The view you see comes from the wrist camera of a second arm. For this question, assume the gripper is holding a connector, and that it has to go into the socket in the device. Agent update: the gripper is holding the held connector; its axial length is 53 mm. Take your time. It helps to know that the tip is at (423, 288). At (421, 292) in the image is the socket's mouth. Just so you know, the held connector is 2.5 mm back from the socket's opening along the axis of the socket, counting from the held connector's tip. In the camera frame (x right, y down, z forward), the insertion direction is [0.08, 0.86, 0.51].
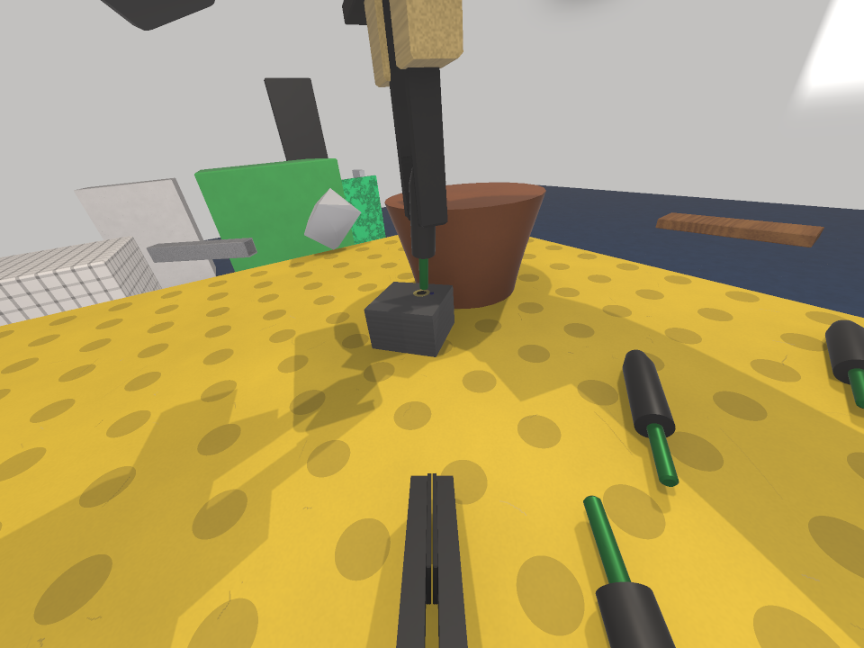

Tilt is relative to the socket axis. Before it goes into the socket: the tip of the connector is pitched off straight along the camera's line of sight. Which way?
Away from the lens

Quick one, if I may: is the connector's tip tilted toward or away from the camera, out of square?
Away

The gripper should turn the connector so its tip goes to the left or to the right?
So the tip goes to the right.

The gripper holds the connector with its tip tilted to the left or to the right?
The tip is tilted to the left.

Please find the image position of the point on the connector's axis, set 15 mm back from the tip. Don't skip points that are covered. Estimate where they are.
(423, 259)

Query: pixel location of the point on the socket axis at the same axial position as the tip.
(420, 288)

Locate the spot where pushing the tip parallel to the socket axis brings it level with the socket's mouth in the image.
(424, 293)
